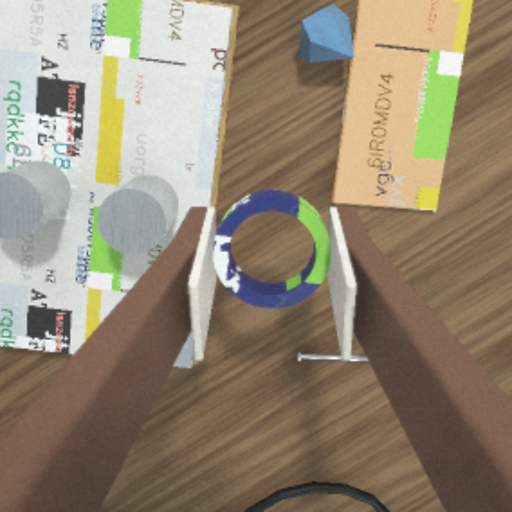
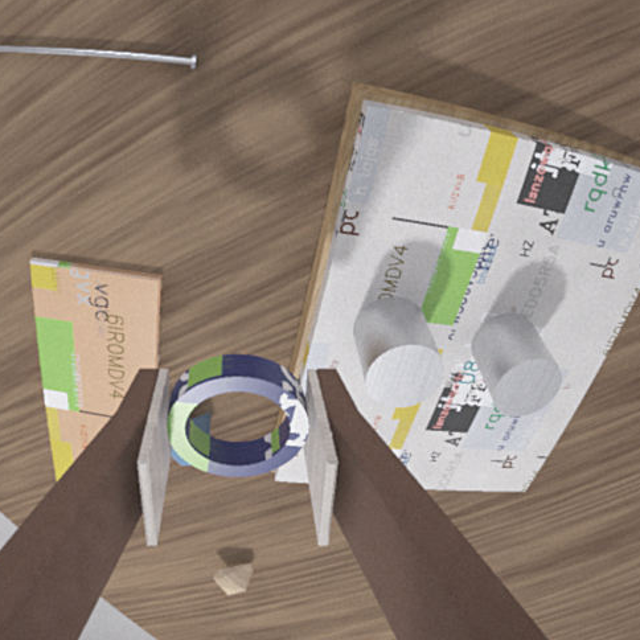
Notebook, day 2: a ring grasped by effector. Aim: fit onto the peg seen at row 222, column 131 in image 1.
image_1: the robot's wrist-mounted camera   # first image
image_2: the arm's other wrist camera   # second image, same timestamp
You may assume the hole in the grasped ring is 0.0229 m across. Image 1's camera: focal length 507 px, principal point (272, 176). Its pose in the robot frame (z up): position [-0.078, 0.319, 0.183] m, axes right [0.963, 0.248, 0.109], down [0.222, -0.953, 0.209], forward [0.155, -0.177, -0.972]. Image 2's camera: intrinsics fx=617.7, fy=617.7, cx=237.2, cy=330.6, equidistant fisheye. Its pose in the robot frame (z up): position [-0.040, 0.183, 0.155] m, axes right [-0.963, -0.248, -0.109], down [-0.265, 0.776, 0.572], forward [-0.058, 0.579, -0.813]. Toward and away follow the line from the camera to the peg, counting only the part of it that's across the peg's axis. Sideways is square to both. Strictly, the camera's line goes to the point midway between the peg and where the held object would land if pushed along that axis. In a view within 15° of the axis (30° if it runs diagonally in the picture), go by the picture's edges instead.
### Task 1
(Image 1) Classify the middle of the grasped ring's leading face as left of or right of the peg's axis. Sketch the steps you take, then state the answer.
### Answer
Leading end at (272, 243), peg at (131, 222)
Gap along the axis ≈ 12.6 mm
Pushed straight on, it lands at (272, 230)
Its miss has a component of 130.9 px right
Scale that way ≈ 3.37 px/mm
Offset = 130.9 / 3.37 = 38.8 mm
Answer: Right
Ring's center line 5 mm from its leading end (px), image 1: (272, 250)
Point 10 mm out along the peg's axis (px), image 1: (121, 232)
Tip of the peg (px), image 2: (405, 377)
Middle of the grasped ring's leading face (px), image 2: (237, 406)
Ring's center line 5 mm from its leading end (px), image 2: (237, 422)
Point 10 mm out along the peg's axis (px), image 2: (414, 404)
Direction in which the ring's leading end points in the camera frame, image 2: [0.00, -0.59, 0.81]
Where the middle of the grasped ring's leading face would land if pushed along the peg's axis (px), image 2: (237, 370)
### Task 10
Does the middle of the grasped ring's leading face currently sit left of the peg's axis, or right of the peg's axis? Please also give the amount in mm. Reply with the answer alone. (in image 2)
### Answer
Left, 40.3 mm
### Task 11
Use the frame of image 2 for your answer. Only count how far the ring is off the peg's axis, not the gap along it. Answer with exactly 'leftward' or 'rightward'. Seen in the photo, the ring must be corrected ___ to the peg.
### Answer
rightward
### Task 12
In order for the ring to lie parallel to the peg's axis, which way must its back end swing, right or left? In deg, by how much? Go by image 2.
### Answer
0°
